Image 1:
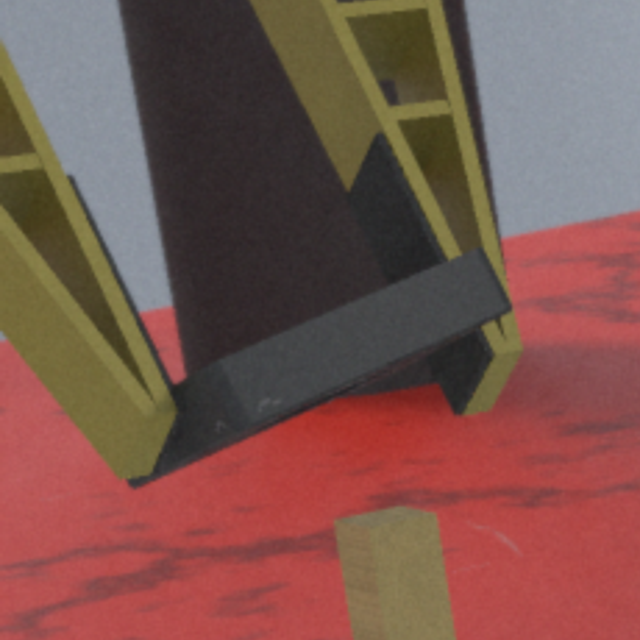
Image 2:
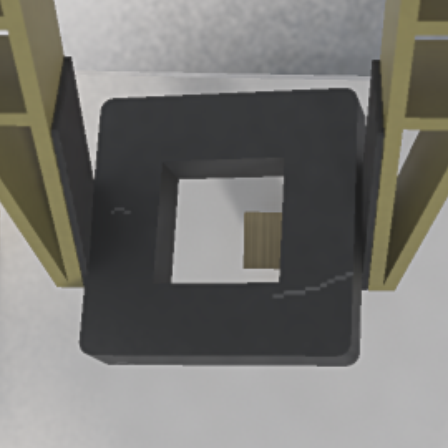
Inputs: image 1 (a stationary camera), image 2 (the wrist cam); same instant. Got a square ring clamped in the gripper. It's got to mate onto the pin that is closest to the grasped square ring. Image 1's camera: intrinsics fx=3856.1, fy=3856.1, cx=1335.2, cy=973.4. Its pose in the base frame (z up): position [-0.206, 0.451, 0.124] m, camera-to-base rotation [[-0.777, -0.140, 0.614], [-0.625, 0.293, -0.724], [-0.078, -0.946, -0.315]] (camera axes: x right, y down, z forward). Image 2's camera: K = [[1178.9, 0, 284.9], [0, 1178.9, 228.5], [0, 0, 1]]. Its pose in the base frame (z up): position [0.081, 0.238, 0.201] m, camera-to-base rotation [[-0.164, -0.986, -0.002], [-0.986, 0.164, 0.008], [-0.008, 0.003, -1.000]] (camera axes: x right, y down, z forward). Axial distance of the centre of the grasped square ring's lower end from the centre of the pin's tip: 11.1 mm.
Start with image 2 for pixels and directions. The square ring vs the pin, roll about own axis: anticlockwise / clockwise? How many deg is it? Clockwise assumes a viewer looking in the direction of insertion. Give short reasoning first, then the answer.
Across its leading end, its midline runs from (110, 238) to (363, 233)
Matched to the pin, that would run from (110, 237) to (363, 235)
So it's rolled about 1° anticlockwise
Final answer: Anticlockwise, 1 deg

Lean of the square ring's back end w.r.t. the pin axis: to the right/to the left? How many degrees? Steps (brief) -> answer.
Leading end at (233, 236)
10 mm back along its center line: (208, 209)
If it were straight, that would be at (228, 237)
The difference has a component of 20.3 px to the left
At about 9.87 px/mm, that's 20.3 / 9.87 = 2.1 mm
Its back end leans asin(2.1 / 10) = 12° that way, so its leading end points to the right
Final answer: Left, 12 deg

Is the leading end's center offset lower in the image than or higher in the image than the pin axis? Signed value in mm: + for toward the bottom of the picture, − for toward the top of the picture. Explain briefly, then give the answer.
Leading end at (233, 236), pin at (272, 240)
Gap along the axis ≈ 11.1 mm
Pushed straight on, it lands at (238, 235)
Its miss has a component of 5.4 px toward the top of the picture
Scale that way ≈ 8.41 px/mm
Offset = 5.4 / 8.41 = 0.6 mm
Final answer: -0.6

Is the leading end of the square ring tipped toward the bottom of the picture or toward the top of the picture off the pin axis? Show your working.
Leading end at (233, 236)
10 mm back along its center line: (208, 209)
If it were straight, that would be at (228, 237)
The difference has a component of 27.9 px toward the top of the picture
At about 9.87 px/mm, that's 27.9 / 9.87 = 2.8 mm
Its back end leans asin(2.8 / 10) = 16° that way, so its leading end points toward the bottom of the picture
Final answer: Down
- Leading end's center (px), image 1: (321, 401)
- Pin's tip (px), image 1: (384, 516)
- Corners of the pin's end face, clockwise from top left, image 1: (333, 520), (401, 505), (436, 513), (368, 528)
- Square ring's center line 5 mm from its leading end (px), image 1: (294, 349)
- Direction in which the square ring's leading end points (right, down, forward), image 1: [0.41, 0.88, 0.22]
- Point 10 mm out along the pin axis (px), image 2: (270, 241)
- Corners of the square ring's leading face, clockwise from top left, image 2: (120, 118), (366, 108), (360, 367), (98, 365)
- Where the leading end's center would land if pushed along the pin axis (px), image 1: (341, 524)

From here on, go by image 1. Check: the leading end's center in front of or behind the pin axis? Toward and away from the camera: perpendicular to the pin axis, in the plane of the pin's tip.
In front

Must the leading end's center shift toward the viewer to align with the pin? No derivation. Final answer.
No

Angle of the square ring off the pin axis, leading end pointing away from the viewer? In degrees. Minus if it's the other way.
-10
